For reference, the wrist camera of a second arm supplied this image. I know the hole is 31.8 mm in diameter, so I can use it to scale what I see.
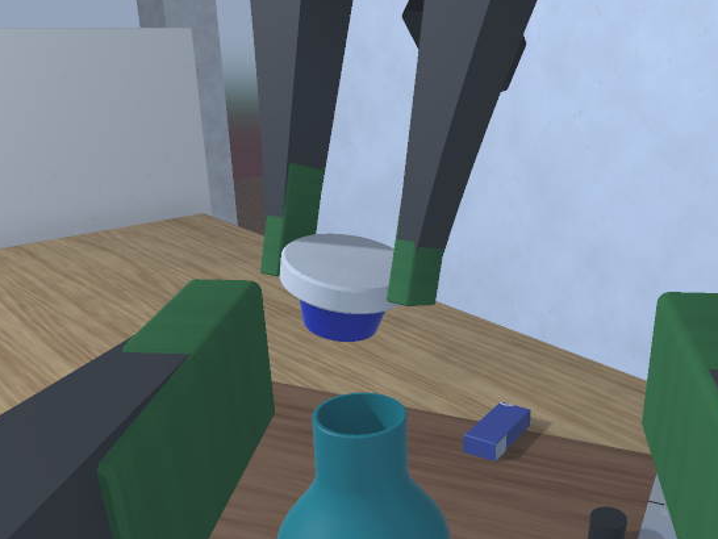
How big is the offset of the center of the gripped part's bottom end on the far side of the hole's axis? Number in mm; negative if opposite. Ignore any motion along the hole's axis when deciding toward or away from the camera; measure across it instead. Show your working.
Lower end at (340, 322), hole at (359, 413)
Gap along the axis ≈ 37.8 mm
Pushed straight in, it lands at (344, 416)
Its miss has a component of 2.7 px towards the camera
Scale that way ≈ 1.29 px/mm
Offset = 2.7 / 1.29 = 2.1 mm
So: -2.1
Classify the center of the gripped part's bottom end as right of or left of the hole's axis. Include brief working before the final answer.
Lower end at (340, 322), hole at (359, 413)
Gap along the axis ≈ 37.8 mm
Pushed straight in, it lands at (344, 416)
Its miss has a component of 15.2 px left
Scale that way ≈ 2.7 px/mm
Offset = 15.2 / 2.7 = 5.6 mm
So: left
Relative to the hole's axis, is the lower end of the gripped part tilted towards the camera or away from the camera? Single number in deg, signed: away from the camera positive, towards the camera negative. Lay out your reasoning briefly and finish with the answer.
Lower end at (340, 322)
20 mm back along its center line: (347, 271)
If it were straight, that would be at (338, 268)
The difference has a component of 2.3 px towards the camera
At about 0.93 px/mm, that's 2.3 / 0.93 = 2.5 mm
Its tail end leans asin(2.5 / 20) = 7° that way, so its lower end points away from the camera
So: 7
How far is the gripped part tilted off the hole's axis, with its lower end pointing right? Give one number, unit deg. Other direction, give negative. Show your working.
Lower end at (340, 322)
20 mm back along its center line: (347, 271)
If it were straight, that would be at (338, 268)
The difference has a component of 8.7 px right
At about 2.97 px/mm, that's 8.7 / 2.97 = 2.9 mm
Its tail end leans asin(2.9 / 20) = 8° that way, so its lower end points left
So: -8
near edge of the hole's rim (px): (361, 434)
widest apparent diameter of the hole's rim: 85 px
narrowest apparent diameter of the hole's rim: 41 px
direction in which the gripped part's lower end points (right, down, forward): [-0.20, 0.85, 0.50]
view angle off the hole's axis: 61 degrees
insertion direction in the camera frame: [-0.03, 0.91, 0.42]
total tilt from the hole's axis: 11 degrees
